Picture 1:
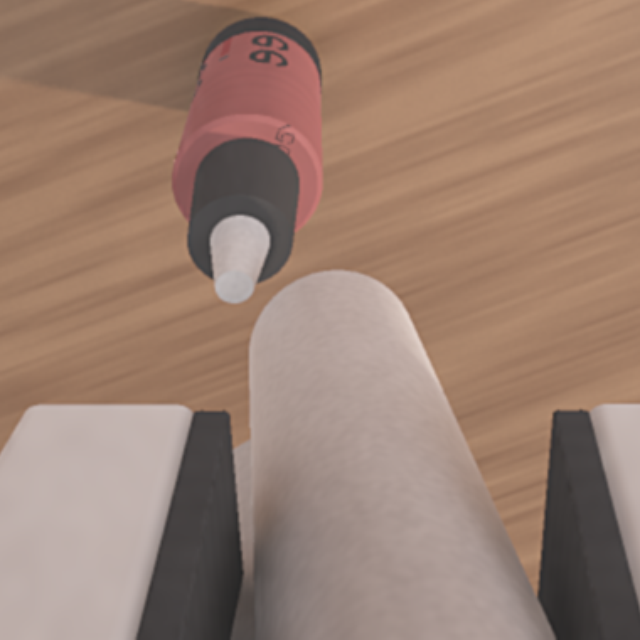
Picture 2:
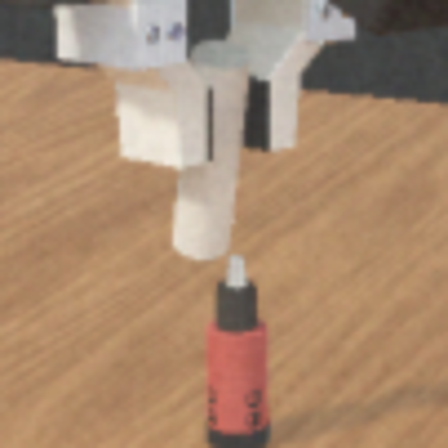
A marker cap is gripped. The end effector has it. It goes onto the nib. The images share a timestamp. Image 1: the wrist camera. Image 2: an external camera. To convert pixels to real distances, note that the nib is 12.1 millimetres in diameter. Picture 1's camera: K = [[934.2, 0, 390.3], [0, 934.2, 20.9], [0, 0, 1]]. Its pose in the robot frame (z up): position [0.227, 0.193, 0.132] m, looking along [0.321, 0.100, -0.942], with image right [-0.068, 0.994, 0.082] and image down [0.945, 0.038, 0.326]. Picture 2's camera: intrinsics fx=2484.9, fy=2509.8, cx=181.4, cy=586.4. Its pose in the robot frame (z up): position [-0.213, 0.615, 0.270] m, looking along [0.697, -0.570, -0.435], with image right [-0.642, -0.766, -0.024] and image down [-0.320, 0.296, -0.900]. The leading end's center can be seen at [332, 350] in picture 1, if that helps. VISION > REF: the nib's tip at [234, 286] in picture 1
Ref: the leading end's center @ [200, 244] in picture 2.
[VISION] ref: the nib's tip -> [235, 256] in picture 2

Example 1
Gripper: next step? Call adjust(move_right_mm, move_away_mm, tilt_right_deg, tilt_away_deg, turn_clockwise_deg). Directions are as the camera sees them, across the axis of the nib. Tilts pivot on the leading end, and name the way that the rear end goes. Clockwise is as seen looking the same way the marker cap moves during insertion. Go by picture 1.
adjust(-9.5, -3.6, -4, 15, 0)
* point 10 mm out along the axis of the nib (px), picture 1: [225, 356]
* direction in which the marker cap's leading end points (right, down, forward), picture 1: [-0.16, -0.08, 0.98]
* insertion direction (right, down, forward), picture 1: [-0.08, -0.33, 0.94]
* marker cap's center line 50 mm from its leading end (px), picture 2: [218, 78]
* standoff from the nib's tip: 4.5 mm
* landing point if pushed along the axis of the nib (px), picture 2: [201, 261]
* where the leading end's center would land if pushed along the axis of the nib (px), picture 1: [331, 319]
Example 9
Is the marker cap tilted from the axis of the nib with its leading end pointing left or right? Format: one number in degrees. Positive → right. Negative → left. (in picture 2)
-6.6
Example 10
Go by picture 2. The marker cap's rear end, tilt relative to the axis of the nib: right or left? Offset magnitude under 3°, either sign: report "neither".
right
